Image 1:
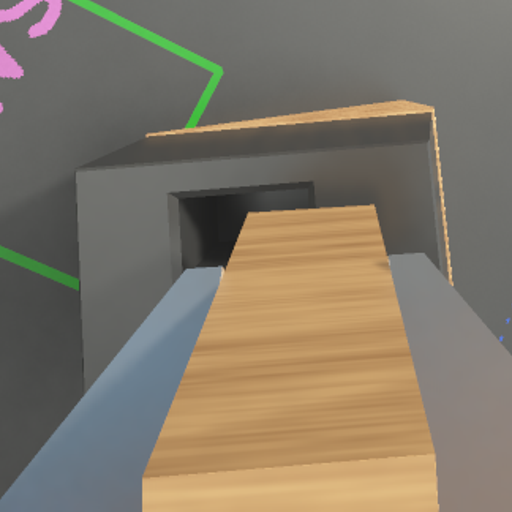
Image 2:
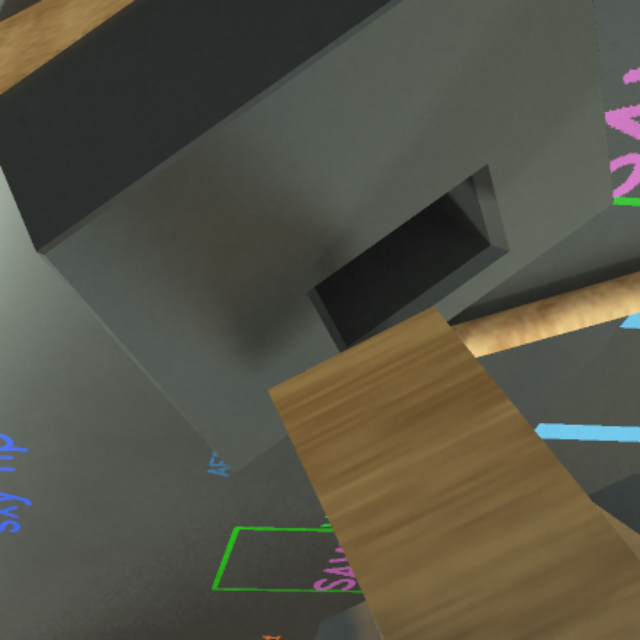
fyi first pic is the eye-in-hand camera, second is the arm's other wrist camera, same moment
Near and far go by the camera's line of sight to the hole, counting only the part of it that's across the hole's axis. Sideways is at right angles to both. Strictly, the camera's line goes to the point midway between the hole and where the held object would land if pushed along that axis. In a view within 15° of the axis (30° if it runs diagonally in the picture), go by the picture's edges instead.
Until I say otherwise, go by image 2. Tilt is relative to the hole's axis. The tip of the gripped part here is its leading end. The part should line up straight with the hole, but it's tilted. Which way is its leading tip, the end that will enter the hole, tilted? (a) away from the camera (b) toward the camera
a
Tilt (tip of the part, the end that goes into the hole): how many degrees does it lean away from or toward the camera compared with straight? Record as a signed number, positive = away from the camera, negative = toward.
2°
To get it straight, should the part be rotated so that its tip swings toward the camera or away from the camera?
Toward the camera
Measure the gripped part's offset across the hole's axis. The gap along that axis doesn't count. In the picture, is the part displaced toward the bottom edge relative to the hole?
Yes
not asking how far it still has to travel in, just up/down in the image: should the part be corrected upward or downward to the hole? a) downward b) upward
b
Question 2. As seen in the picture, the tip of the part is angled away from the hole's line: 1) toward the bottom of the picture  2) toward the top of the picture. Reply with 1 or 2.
2
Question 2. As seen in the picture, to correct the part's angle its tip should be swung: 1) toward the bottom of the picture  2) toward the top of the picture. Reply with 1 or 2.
1
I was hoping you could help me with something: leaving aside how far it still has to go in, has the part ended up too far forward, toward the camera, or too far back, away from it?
forward
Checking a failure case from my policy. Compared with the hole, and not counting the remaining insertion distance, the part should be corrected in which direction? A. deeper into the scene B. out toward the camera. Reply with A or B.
A
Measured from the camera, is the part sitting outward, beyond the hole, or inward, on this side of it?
Inward
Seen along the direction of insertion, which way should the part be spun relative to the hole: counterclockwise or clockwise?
It should be spun counterclockwise.
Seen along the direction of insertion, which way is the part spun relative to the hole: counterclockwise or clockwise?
It's spun clockwise.
